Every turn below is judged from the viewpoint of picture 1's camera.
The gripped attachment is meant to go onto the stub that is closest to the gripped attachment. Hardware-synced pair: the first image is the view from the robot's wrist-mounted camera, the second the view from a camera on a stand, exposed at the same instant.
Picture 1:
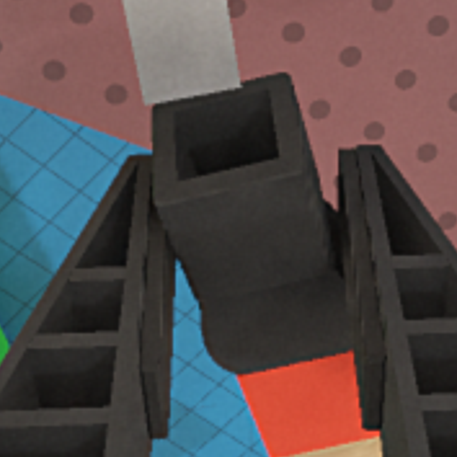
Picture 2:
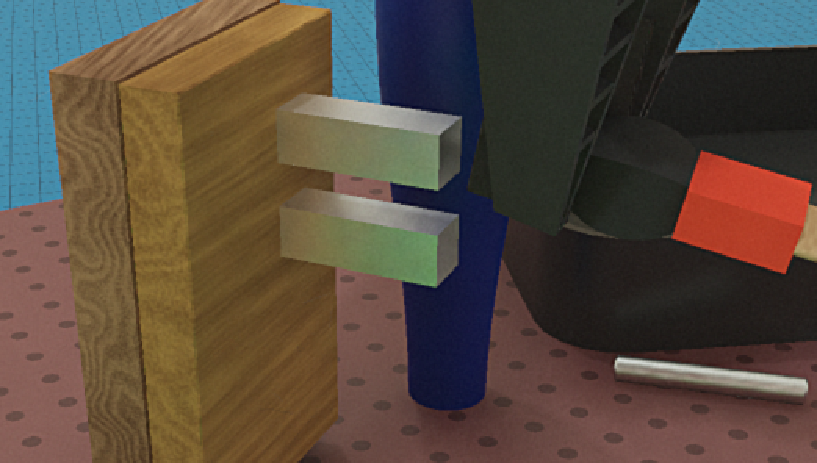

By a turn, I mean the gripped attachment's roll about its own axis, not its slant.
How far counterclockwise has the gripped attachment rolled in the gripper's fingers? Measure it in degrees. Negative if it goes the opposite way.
3.7
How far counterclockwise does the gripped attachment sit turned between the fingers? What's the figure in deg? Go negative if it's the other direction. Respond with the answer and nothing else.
3.7
